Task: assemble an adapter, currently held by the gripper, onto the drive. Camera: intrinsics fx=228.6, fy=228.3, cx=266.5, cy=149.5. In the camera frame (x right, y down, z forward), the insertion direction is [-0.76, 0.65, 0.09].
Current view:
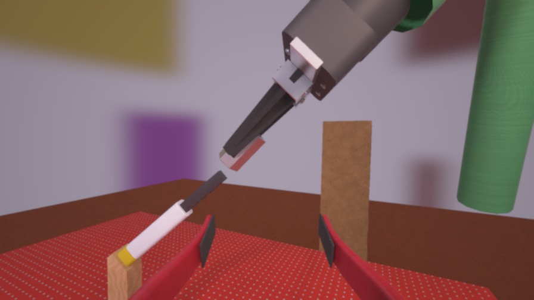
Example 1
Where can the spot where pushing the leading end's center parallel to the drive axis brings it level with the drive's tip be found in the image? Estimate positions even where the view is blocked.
[218, 170]
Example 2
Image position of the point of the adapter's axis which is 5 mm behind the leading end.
[231, 158]
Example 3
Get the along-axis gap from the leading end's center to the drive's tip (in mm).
10.7 mm
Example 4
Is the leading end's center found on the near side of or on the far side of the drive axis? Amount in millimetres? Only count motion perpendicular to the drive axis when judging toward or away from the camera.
Can't tell exactly from this view: probably between 10.0 mm to the near side and 3.0 mm to the far side. A closer look or another angle would help.
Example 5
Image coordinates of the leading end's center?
[227, 162]
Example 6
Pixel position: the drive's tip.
[222, 174]
